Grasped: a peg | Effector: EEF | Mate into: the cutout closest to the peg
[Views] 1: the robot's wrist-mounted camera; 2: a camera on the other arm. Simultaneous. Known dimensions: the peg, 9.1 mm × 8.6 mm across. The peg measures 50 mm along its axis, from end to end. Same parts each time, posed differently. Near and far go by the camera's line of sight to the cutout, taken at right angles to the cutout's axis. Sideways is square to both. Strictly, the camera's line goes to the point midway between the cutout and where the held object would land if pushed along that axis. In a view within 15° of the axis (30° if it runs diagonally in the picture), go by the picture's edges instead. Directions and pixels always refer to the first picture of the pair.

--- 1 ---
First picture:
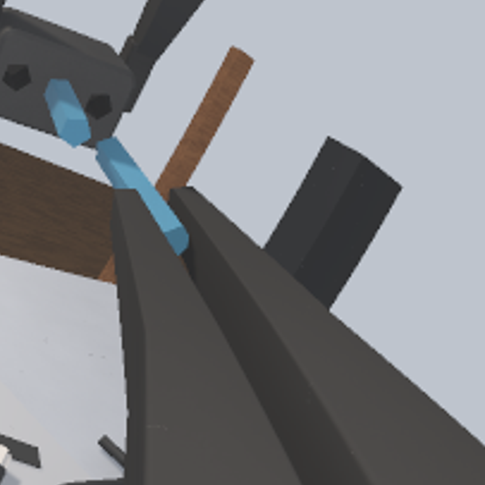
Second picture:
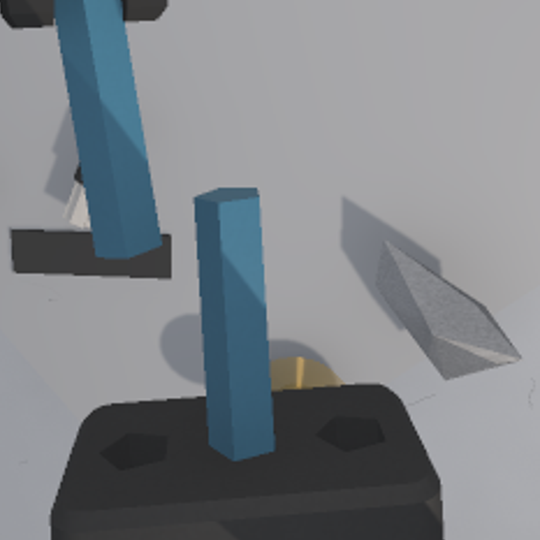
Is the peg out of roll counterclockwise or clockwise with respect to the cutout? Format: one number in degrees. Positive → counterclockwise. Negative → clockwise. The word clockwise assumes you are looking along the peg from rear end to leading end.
20
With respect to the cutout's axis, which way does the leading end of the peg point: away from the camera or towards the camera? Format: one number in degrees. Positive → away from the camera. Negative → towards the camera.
-4
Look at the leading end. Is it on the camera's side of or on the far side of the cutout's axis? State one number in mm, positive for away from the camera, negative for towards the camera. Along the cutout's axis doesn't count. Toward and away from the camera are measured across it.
3
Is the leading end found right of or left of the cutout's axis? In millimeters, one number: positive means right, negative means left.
-4
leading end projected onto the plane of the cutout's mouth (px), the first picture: (92, 117)
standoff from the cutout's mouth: 26 mm

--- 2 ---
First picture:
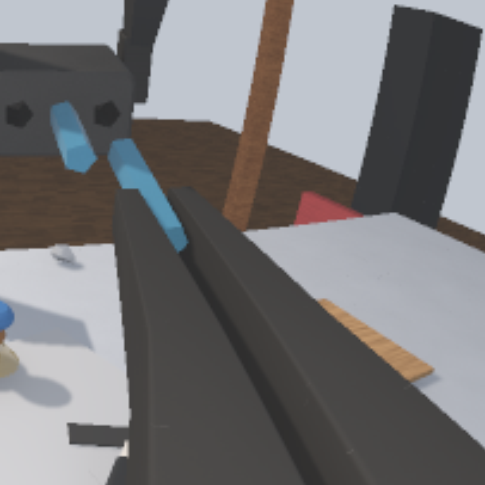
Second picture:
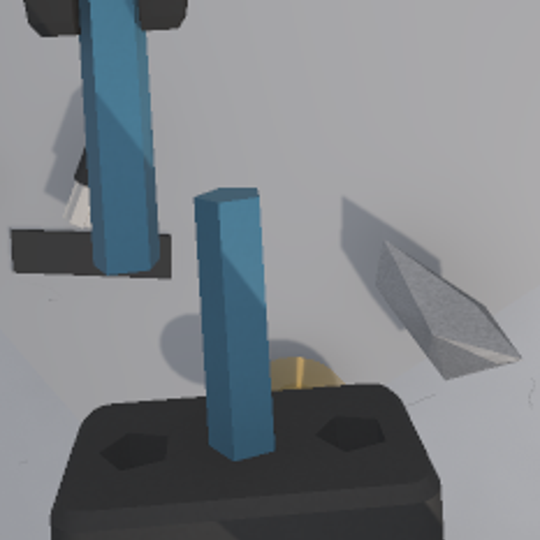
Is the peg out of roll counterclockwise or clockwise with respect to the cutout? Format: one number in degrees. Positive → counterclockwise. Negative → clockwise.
-9
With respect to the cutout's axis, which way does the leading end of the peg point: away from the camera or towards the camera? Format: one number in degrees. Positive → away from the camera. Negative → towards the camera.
0
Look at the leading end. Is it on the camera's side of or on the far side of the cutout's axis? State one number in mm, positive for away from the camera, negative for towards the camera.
2
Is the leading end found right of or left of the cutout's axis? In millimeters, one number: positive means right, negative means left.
-1
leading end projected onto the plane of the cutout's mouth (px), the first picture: (105, 120)
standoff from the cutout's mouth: 24 mm
